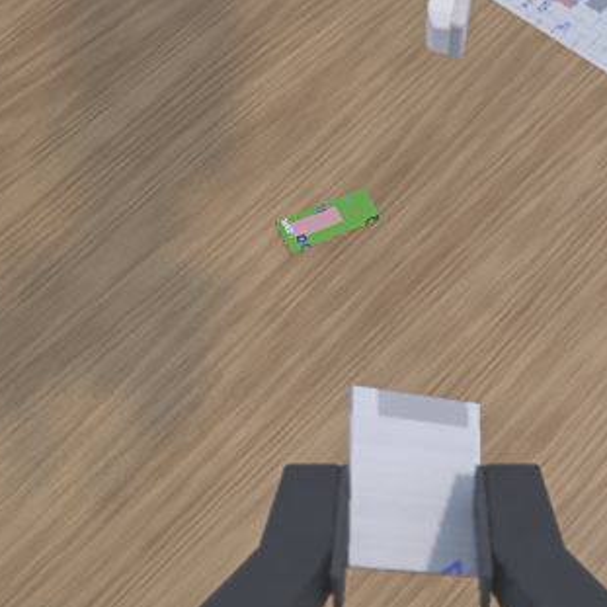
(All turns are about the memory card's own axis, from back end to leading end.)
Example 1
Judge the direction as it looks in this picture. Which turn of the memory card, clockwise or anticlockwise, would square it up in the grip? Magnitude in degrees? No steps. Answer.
21 degrees anticlockwise

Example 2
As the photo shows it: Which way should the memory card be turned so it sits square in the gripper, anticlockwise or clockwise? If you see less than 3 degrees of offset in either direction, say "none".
anticlockwise
